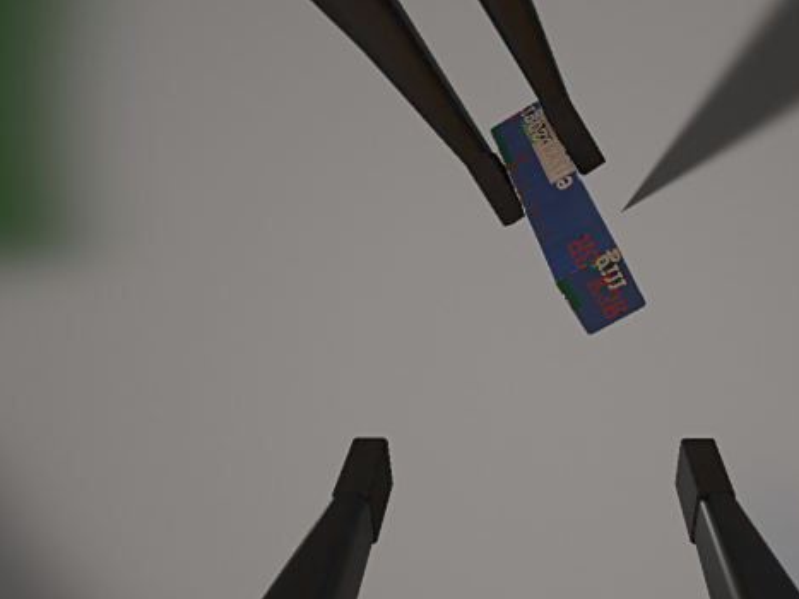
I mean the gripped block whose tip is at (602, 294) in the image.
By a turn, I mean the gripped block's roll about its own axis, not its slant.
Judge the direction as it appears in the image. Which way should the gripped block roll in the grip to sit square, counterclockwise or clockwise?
counterclockwise
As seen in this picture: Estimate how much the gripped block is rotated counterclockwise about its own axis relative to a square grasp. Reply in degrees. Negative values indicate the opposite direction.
-5
